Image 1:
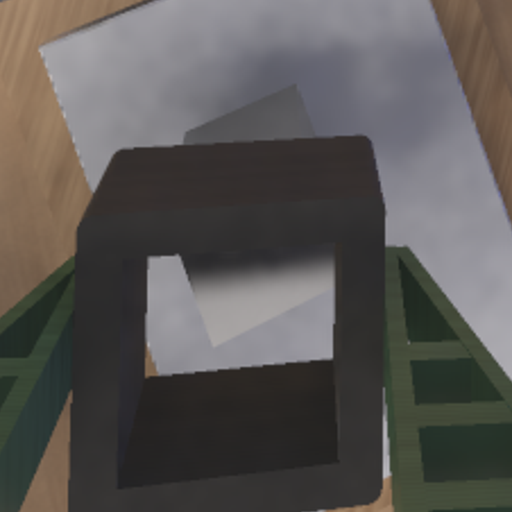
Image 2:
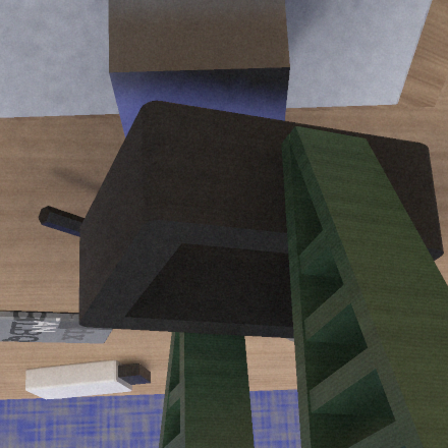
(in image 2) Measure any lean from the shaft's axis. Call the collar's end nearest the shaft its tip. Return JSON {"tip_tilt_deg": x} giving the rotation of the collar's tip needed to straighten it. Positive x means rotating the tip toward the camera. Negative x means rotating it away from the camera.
{"tip_tilt_deg": 2}

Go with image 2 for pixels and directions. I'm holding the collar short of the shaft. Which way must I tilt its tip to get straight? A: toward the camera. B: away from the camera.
A

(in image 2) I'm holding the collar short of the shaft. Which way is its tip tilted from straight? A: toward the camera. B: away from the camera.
B

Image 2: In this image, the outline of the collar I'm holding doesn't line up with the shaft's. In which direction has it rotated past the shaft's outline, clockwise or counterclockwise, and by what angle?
Clockwise, 21°.

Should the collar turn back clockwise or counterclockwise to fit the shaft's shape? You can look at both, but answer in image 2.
counterclockwise

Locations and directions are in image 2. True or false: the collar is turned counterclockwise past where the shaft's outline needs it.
False

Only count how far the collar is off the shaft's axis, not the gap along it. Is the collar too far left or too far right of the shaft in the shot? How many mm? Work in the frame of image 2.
Right, 4.0 mm
